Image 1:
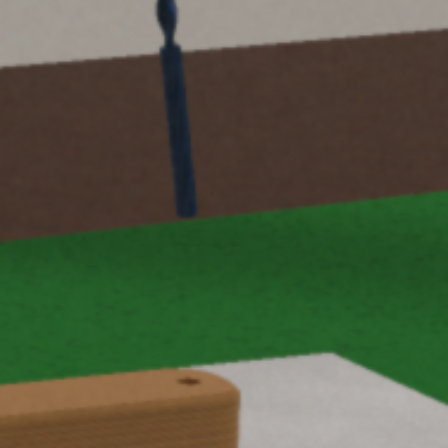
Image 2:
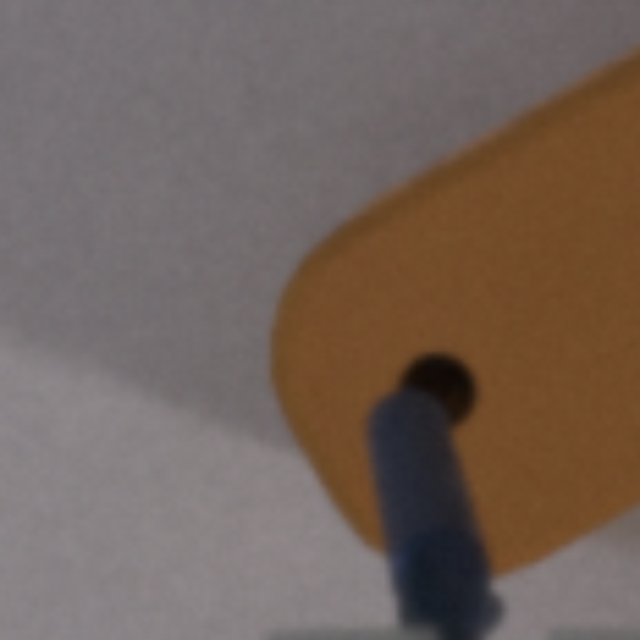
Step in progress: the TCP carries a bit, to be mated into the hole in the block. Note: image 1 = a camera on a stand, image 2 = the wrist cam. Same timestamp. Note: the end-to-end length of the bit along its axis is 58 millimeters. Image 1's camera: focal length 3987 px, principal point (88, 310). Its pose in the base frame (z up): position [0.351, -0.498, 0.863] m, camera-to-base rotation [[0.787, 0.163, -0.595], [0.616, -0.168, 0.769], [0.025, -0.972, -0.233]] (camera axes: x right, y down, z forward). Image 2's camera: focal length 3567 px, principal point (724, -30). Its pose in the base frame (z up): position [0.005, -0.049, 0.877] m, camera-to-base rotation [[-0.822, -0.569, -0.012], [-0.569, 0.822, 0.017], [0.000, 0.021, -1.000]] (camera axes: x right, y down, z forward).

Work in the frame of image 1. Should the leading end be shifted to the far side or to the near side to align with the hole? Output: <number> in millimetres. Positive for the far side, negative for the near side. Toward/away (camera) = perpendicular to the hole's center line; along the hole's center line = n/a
2.2

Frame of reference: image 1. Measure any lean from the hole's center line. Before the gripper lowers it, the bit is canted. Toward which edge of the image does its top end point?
Left

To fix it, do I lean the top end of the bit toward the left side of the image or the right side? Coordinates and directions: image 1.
Right side

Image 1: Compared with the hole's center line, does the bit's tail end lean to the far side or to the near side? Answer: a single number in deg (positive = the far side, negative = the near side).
2.3

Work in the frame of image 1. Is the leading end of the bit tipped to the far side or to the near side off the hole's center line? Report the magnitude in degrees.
near side, 2.3 degrees
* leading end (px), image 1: (187, 216)
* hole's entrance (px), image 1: (189, 381)
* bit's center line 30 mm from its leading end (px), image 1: (167, 20)
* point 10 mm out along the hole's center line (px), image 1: (191, 318)
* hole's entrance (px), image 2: (436, 392)
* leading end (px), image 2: (406, 428)
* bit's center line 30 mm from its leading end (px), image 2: (449, 606)
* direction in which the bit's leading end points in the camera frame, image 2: [-0.13, -0.06, 0.99]
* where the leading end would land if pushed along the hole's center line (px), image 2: (457, 344)
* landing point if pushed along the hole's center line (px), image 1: (182, 385)

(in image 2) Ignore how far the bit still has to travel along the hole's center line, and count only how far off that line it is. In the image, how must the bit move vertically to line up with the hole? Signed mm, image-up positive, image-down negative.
-2.3 mm

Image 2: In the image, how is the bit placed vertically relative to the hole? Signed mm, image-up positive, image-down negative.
+2.3 mm

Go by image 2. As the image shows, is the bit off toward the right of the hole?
Yes

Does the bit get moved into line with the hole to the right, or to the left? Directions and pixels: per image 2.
left
